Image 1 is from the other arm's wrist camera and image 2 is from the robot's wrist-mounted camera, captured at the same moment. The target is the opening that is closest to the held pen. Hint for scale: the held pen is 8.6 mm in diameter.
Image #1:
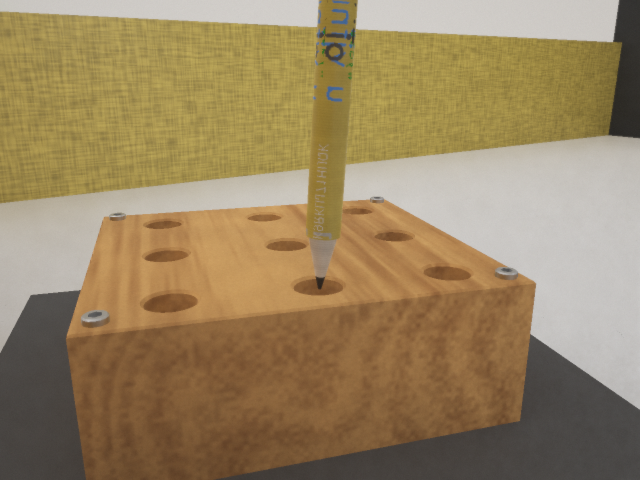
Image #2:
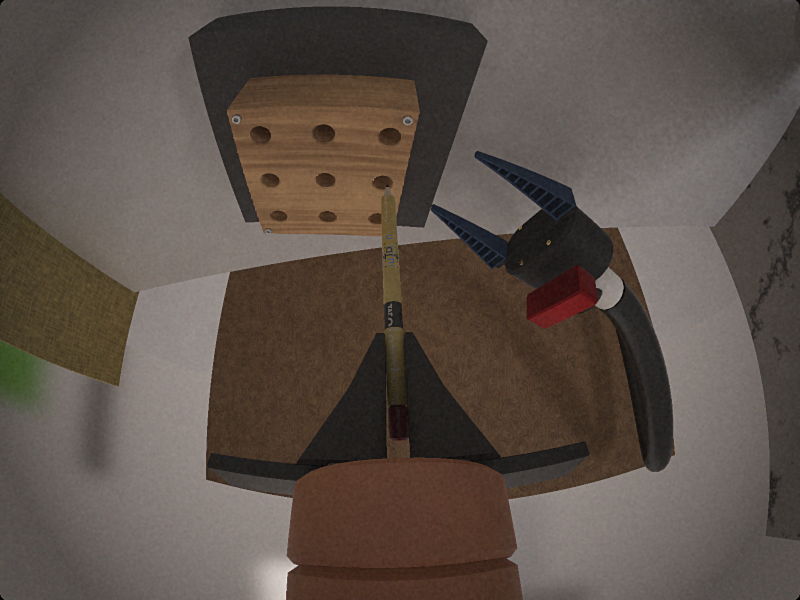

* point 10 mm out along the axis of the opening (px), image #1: (318, 247)
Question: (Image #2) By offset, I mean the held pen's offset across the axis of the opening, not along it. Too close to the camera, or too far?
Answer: Too far.
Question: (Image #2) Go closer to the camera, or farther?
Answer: Closer.
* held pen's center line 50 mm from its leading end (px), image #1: (332, 83)
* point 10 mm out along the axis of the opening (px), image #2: (382, 194)
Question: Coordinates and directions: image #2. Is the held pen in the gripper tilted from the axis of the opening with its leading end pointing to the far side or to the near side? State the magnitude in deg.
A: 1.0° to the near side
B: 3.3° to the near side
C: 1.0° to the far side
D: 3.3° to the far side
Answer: D
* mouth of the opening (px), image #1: (318, 284)
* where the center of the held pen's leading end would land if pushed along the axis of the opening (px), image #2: (387, 184)
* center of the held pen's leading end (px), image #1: (319, 288)
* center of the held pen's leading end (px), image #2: (387, 184)
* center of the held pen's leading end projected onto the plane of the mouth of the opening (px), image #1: (319, 289)
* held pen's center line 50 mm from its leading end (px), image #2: (390, 244)
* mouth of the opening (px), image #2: (382, 183)
